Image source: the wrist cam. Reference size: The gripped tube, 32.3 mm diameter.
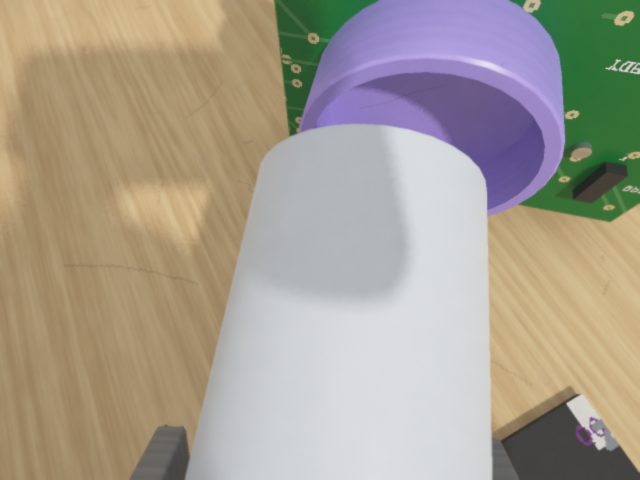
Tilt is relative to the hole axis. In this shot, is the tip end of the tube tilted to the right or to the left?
It's tilted to the left.
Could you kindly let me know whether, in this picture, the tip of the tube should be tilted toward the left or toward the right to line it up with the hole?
The tip should be tilted toward the right.
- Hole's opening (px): (417, 163)
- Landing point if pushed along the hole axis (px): (378, 139)
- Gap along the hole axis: 0.0108 m
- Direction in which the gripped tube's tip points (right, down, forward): [0.15, -0.92, 0.36]
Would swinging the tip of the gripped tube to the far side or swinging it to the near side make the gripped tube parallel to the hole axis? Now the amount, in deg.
3° to the far side
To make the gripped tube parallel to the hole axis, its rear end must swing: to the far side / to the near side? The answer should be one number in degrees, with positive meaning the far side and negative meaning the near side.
-3
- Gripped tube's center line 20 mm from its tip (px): (351, 333)
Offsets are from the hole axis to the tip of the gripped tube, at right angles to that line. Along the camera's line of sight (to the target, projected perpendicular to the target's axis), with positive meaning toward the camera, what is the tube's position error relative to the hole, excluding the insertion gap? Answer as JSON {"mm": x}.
{"mm": 4.7}
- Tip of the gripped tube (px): (367, 196)
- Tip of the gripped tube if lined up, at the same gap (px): (409, 219)
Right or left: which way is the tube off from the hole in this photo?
It's off to the left.
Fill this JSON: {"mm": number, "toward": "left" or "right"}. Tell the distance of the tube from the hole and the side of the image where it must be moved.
{"mm": 6.8, "toward": "right"}
